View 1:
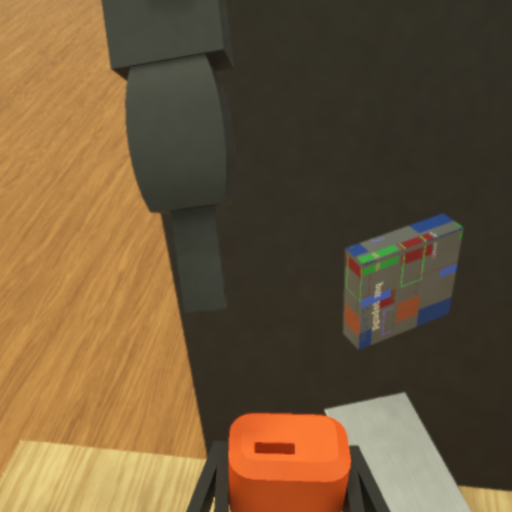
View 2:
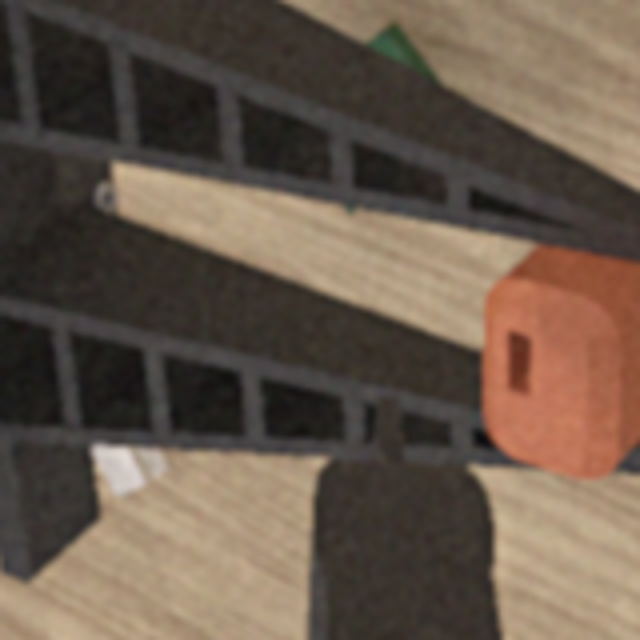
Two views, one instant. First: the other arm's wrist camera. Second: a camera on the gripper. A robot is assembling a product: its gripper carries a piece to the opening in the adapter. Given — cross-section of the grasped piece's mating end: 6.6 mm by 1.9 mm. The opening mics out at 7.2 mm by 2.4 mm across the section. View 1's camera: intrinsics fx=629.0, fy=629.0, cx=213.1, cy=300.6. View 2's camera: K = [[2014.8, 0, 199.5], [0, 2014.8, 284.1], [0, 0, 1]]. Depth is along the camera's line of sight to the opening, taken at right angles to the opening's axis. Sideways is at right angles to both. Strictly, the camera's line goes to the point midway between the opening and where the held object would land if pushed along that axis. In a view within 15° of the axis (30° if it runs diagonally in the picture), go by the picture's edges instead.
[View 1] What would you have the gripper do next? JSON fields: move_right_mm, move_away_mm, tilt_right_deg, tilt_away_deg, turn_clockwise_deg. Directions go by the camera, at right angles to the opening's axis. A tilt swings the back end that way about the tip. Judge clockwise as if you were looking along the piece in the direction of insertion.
{"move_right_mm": 11.5, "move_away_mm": -3.3, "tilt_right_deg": 7, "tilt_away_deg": -33, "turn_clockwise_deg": -3}

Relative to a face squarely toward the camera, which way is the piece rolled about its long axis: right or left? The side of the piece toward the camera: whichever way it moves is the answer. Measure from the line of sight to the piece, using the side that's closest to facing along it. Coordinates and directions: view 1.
Left
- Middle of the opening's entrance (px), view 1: (274, 447)
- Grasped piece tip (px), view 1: (206, 310)
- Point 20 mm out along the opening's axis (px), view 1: (279, 369)
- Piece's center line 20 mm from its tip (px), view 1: (189, 179)
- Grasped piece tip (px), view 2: (386, 429)
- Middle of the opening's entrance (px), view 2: (518, 364)
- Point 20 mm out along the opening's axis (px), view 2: (414, 470)
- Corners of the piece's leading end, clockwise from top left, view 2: (377, 394), (399, 395), (395, 464), (372, 463)
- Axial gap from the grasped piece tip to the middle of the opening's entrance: 29.4 mm
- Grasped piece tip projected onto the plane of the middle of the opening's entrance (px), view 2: (547, 271)
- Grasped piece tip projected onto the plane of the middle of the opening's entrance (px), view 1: (211, 431)

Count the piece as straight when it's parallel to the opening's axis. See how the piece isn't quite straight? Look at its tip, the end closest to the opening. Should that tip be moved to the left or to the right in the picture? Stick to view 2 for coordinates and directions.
Right

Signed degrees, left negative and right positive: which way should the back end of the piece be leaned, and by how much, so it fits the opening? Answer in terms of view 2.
-21.0°
